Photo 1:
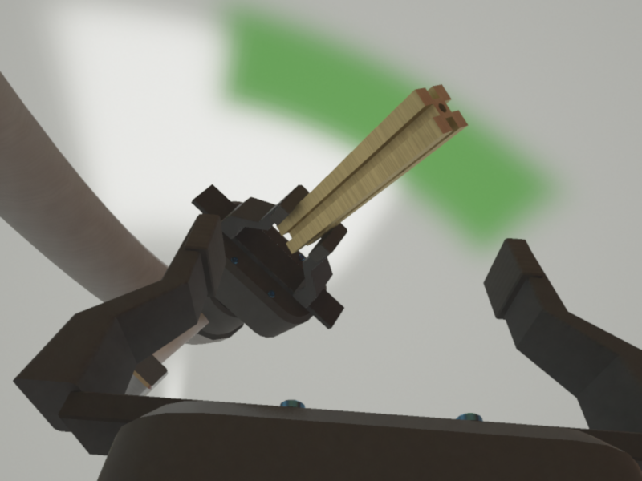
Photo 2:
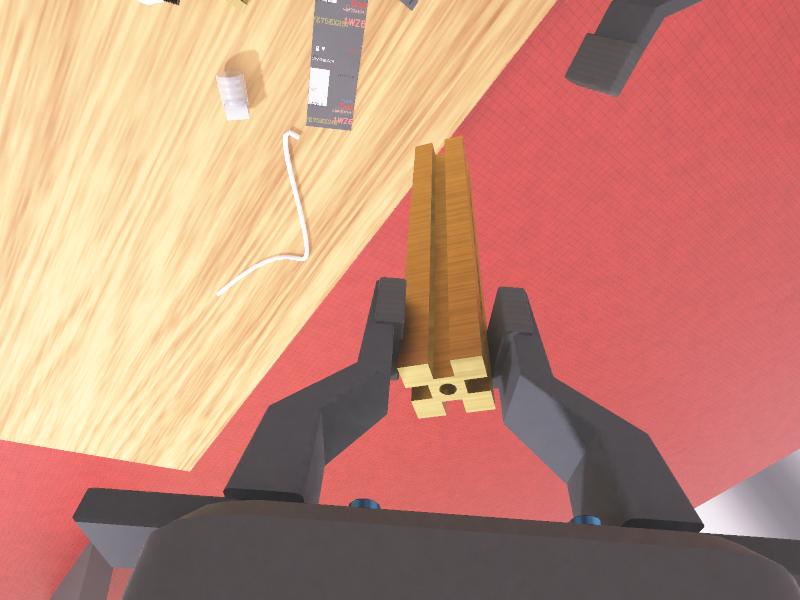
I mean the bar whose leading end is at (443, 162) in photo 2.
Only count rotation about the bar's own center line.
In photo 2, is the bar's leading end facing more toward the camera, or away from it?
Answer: Away
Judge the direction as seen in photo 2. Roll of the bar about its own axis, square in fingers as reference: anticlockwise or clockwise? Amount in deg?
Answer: Anticlockwise, 20 degrees
